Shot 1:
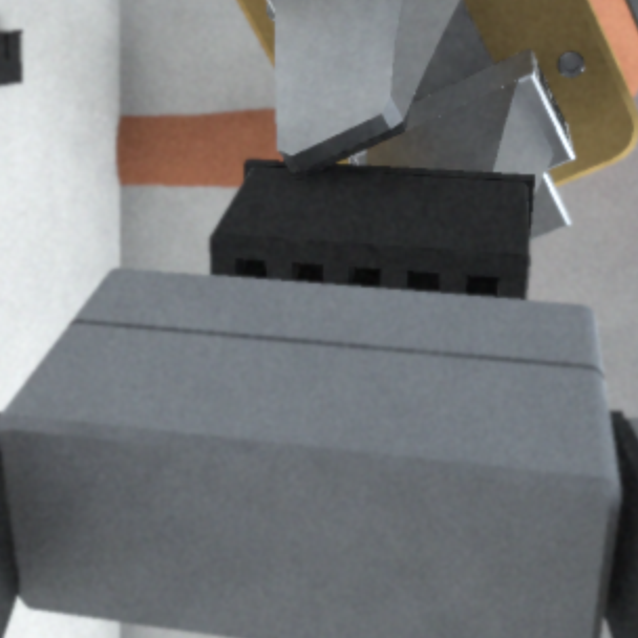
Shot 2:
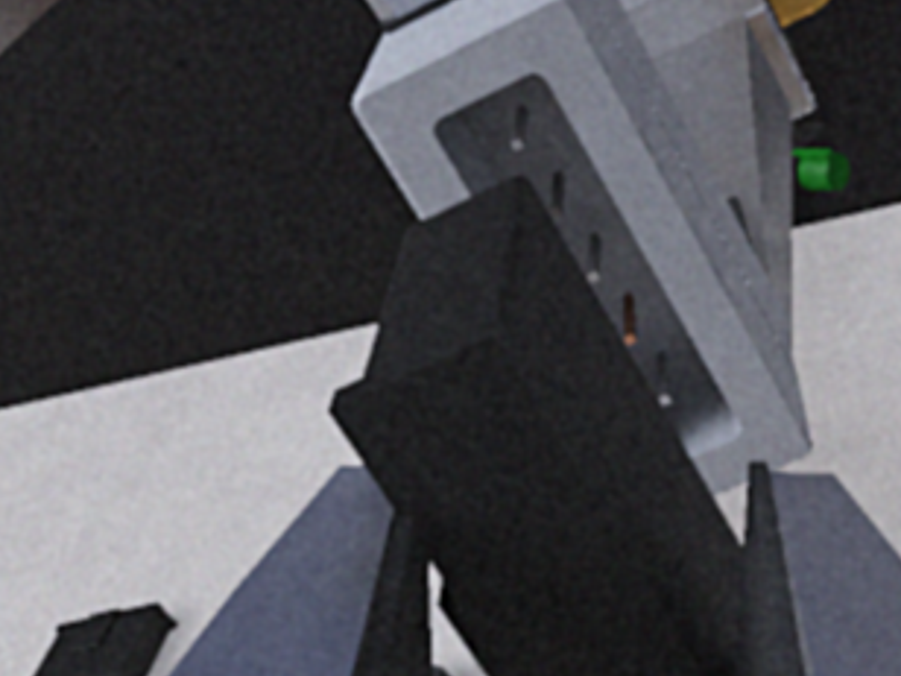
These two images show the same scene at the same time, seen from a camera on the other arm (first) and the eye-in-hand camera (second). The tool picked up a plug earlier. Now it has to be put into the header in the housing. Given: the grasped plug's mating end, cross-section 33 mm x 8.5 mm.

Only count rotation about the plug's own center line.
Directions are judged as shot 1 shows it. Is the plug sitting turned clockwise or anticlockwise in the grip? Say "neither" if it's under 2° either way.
Clockwise
